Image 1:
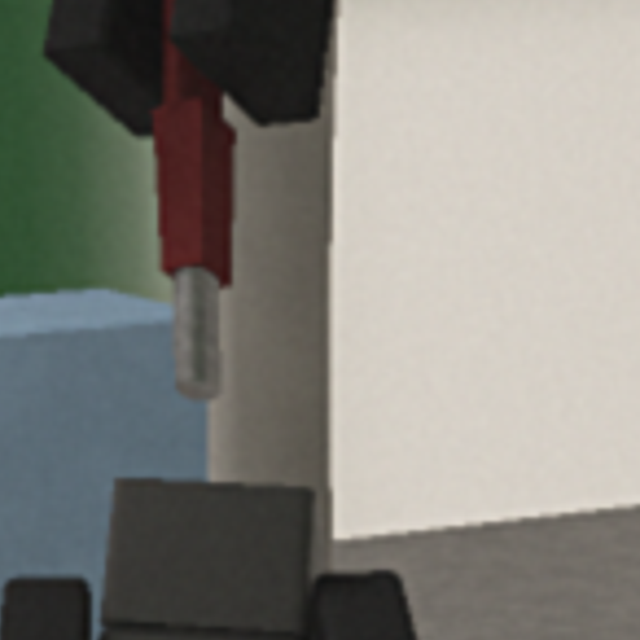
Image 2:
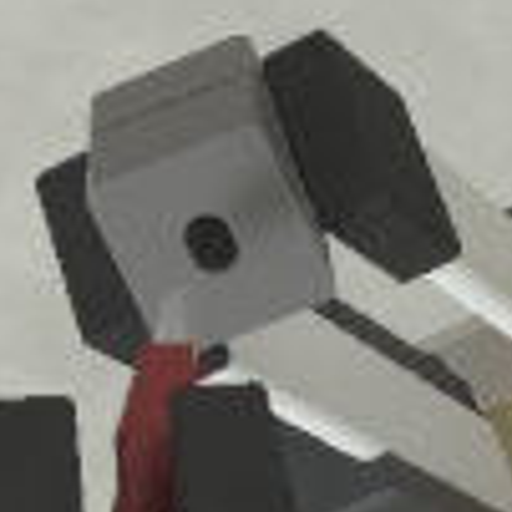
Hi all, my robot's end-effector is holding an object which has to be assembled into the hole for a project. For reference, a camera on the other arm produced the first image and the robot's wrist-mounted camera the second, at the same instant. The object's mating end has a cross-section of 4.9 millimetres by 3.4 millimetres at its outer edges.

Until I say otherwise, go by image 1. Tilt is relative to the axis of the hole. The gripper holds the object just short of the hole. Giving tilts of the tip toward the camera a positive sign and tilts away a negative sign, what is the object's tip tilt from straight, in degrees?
+3°

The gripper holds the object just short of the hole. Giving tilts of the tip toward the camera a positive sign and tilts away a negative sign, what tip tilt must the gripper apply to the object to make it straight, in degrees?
-3°

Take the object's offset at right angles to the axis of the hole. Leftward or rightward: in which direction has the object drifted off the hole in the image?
Leftward

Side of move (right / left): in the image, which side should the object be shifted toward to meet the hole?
Right

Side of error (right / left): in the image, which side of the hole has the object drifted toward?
Left

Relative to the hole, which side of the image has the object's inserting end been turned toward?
Right

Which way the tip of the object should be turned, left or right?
It should be turned to the left.
